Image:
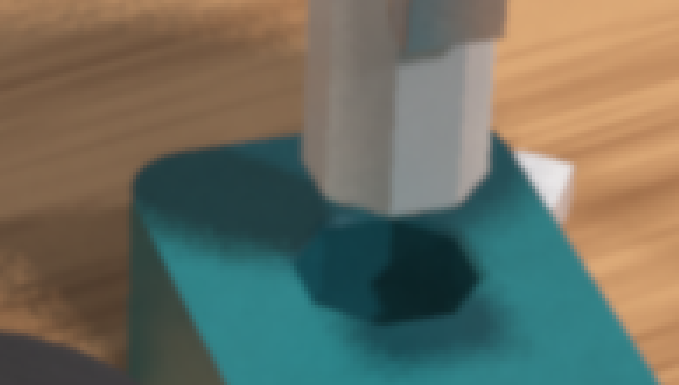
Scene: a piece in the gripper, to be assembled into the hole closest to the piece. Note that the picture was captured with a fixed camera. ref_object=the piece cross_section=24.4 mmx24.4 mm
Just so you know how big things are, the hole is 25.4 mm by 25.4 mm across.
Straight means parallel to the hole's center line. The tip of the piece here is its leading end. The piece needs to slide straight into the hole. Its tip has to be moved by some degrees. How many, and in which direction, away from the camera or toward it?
2.5 degrees, away from the camera.
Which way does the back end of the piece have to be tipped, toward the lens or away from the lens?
Toward the lens
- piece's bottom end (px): (394,172)
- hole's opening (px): (387,265)
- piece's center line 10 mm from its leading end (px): (397,112)
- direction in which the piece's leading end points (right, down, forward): [-0.06, 0.82, 0.57]
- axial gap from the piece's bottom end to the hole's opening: 16 mm
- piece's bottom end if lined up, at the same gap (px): (392,174)
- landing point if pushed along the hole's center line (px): (389,264)
